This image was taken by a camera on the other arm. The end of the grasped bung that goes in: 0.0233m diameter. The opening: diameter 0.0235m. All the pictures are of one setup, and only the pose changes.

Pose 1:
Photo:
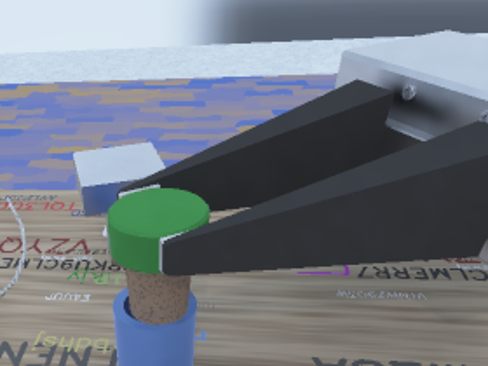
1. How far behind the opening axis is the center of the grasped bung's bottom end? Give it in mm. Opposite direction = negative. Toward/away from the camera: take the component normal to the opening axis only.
-2
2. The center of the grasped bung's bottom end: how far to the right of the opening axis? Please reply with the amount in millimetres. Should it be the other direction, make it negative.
2
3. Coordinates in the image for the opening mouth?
[154, 303]
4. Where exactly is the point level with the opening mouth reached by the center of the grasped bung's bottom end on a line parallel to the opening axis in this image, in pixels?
[158, 307]

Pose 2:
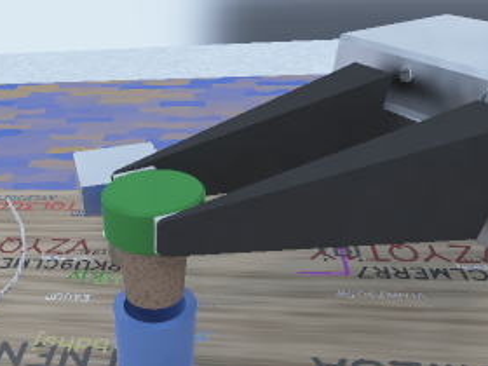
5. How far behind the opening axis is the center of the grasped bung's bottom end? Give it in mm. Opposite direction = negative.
0
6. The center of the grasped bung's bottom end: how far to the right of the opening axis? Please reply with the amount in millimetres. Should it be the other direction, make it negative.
0
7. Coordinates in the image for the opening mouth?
[154, 303]
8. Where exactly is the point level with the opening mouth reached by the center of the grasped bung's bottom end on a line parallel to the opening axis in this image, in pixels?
[154, 303]

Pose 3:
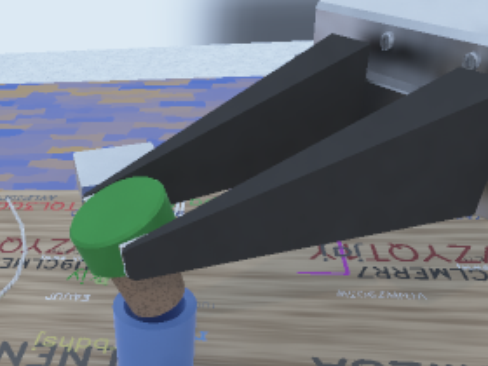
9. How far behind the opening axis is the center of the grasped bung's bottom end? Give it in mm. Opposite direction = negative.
-2
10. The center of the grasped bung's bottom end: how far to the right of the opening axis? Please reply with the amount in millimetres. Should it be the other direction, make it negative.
1
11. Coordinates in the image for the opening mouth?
[154, 303]
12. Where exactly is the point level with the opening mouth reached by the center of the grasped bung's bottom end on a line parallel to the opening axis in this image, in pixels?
[157, 307]

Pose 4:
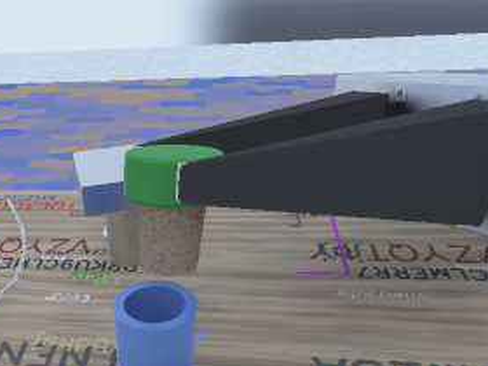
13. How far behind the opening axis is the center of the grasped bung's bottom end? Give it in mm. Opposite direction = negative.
8
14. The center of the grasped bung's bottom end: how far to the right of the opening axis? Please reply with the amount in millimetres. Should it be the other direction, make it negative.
5
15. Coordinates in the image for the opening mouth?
[154, 303]
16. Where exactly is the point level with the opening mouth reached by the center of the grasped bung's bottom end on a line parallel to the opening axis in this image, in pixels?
[167, 291]

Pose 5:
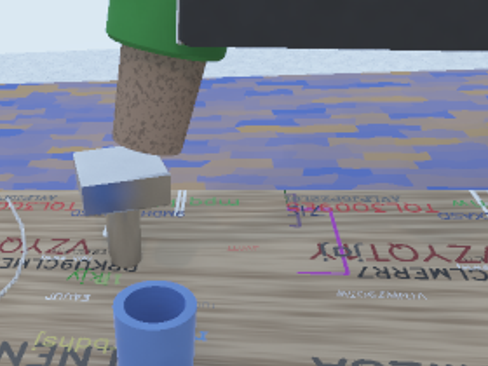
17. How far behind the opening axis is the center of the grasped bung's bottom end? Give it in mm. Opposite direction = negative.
5
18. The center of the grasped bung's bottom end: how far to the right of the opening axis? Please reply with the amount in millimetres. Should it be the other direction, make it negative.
-1
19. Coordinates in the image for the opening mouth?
[154, 303]
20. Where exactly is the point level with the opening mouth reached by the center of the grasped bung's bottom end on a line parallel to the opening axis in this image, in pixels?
[150, 296]
